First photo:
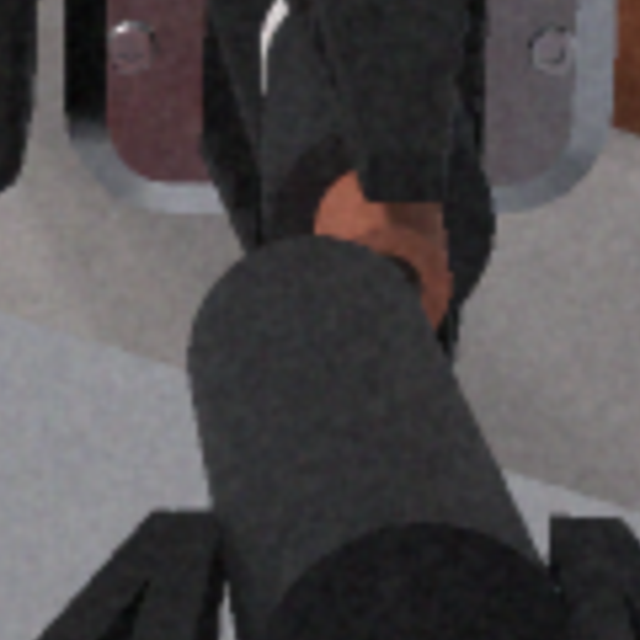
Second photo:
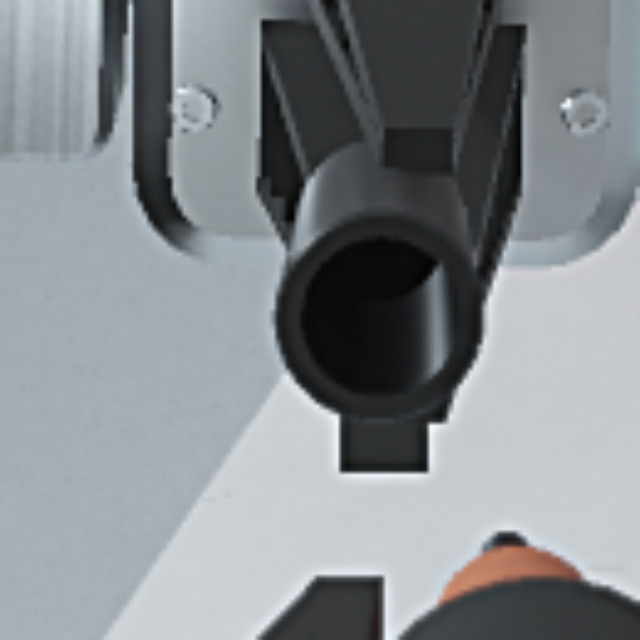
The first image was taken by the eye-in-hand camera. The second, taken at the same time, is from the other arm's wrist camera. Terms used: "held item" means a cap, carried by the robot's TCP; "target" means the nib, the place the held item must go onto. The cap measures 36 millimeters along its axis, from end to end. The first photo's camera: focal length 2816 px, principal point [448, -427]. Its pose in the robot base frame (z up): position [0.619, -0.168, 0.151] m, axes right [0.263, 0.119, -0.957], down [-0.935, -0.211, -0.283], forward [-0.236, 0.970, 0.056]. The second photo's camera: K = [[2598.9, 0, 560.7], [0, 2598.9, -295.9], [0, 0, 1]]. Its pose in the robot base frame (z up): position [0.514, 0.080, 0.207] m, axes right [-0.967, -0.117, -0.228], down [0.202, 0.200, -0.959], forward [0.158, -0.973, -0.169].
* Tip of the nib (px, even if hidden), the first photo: [395, 333]
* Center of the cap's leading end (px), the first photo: [309, 353]
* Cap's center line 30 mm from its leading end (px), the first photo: [393, 614]
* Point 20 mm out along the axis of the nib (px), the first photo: [414, 460]
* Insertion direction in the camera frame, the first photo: [-0.06, -0.03, 1.00]
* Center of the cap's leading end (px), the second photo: [380, 317]
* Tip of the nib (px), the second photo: [506, 556]
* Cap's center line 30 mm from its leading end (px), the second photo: [381, 236]
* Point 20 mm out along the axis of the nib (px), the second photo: [487, 424]
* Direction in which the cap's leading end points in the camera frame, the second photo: [0.07, -0.06, -1.00]
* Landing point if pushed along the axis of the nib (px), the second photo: [381, 444]
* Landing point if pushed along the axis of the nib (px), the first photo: [302, 228]
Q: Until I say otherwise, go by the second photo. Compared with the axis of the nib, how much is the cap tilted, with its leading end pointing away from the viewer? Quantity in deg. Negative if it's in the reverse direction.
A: -5
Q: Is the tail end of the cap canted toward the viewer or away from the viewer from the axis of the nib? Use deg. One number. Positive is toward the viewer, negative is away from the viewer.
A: -5
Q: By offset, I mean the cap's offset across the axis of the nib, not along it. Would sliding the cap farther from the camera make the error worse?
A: No
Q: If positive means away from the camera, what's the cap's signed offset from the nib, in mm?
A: -5.7 mm
